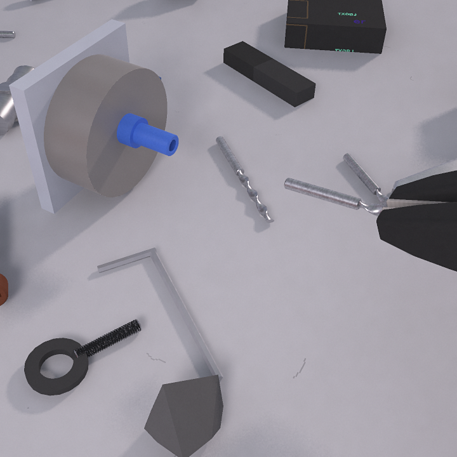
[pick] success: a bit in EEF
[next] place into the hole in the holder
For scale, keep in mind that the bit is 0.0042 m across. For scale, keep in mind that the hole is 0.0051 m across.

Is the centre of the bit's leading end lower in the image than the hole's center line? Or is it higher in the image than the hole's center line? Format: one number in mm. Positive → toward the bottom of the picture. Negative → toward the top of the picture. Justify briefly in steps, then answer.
Leading end at [286, 182], hole at [173, 145]
Gap along the axis ≈ 51.7 mm
Pushed straight in, it lands at [167, 139]
Its miss has a component of 4.4 px toward the top of the picture
Scale that way ≈ 2.53 px/mm
Offset = 4.4 / 2.53 = 1.7 mm
Answer: -1.7

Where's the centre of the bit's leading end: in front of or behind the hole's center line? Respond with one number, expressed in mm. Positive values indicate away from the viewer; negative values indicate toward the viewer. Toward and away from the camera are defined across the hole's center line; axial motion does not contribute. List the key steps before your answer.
Leading end at [286, 182], hole at [173, 145]
Gap along the axis ≈ 51.7 mm
Pushed straight in, it lands at [167, 139]
Its miss has a component of 7.6 px toward the viewer
Scale that way ≈ 1.19 px/mm
Offset = 7.6 / 1.19 = 6.4 mm
Answer: -6.4

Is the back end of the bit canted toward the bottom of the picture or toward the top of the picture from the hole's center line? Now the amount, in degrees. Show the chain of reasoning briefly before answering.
Leading end at [286, 182]
30 mm back along its center line: [365, 206]
If it were straight, that would be at [363, 211]
The difference has a component of 5.6 px toward the top of the picture
At about 2.91 px/mm, that's 5.6 / 2.91 = 1.9 mm
Its back end leans asin(1.9 / 30) = 4° that way, so its leading end points toward the bottom of the picture
Answer: 4° up

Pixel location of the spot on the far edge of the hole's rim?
[175, 146]

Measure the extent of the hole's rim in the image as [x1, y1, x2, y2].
[169, 139, 176, 151]

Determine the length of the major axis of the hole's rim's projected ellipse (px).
13

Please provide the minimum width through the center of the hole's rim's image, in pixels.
6

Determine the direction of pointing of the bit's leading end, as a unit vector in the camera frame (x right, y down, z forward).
[-0.87, -0.29, 0.39]
